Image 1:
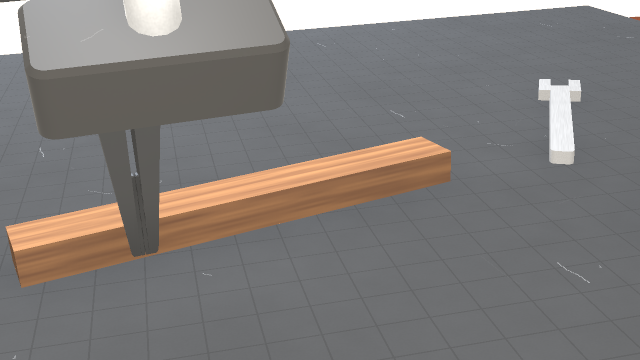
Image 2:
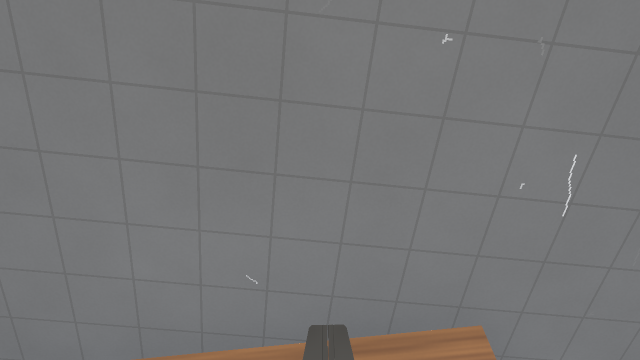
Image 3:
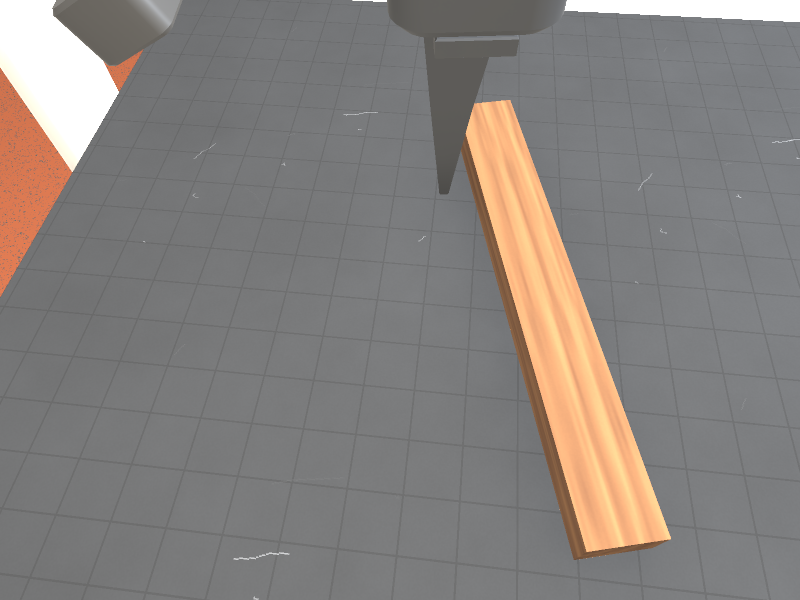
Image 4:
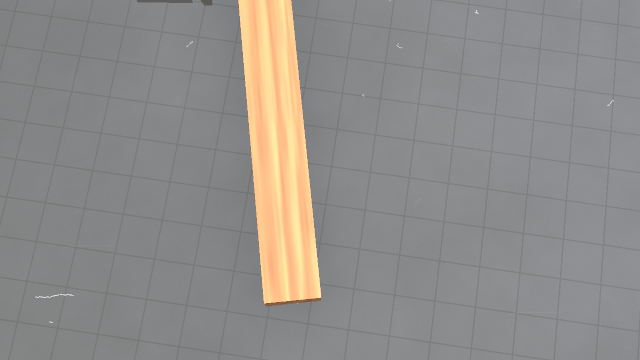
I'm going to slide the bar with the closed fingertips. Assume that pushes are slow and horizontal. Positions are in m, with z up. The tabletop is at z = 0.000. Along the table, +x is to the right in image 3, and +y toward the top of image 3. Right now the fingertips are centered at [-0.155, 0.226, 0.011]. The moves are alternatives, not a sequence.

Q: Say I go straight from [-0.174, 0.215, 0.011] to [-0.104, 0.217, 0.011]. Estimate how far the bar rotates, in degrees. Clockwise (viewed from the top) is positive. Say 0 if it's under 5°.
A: 16

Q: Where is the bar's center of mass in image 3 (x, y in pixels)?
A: [535, 282]

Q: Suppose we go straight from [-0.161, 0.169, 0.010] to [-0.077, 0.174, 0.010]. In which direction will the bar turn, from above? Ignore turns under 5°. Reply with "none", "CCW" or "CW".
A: CW

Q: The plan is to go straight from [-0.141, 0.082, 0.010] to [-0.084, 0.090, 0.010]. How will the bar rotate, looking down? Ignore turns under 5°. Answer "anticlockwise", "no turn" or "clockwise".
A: anticlockwise

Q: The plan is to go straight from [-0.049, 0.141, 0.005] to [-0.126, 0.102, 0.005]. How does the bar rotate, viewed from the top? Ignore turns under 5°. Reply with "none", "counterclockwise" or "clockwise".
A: clockwise

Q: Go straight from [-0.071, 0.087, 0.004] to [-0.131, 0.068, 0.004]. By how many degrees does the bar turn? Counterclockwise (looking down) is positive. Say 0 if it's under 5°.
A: -19

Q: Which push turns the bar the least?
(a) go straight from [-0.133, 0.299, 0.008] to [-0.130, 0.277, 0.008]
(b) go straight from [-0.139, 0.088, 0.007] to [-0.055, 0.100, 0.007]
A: (a)

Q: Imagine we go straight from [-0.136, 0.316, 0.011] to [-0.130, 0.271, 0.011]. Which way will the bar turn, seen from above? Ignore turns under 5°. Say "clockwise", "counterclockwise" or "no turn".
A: no turn
